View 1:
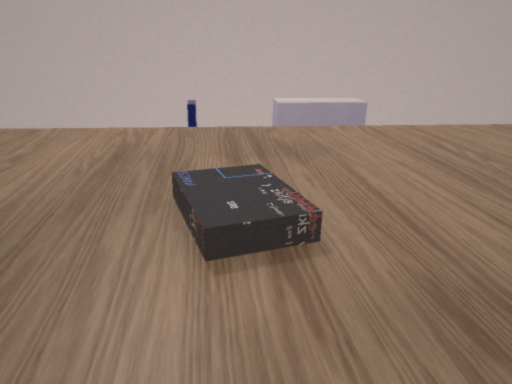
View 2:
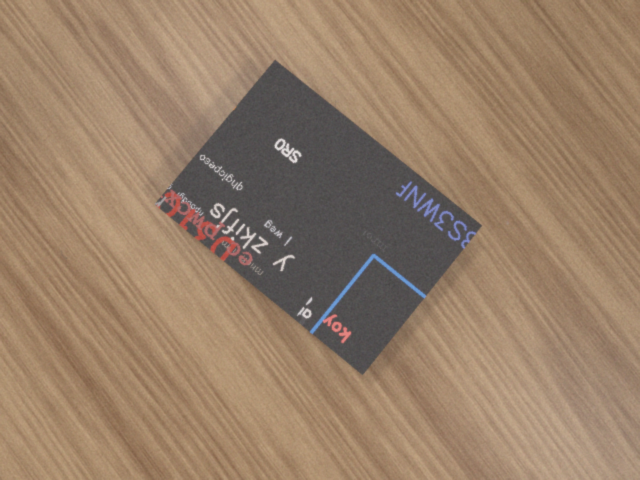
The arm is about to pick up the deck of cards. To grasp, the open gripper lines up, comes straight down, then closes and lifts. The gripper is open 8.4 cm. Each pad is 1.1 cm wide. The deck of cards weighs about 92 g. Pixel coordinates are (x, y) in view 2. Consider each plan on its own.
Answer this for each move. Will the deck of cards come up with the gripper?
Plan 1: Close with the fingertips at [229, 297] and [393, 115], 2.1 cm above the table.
No.
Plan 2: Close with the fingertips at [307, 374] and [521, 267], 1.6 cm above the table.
No.
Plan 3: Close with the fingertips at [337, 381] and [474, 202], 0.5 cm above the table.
Yes.
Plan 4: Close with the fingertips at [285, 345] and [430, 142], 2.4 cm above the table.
No.
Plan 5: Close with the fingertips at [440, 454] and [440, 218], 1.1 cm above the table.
No.
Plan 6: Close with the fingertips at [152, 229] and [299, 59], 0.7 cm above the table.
Yes.
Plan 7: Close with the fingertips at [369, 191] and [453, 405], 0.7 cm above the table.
No.
